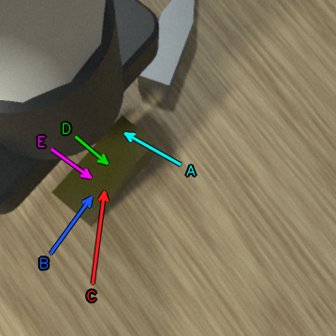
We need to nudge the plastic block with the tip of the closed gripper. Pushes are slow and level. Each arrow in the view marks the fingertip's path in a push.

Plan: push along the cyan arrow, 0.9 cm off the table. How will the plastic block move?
It slides, and turns counterclockwise by about 45° (seen from above).
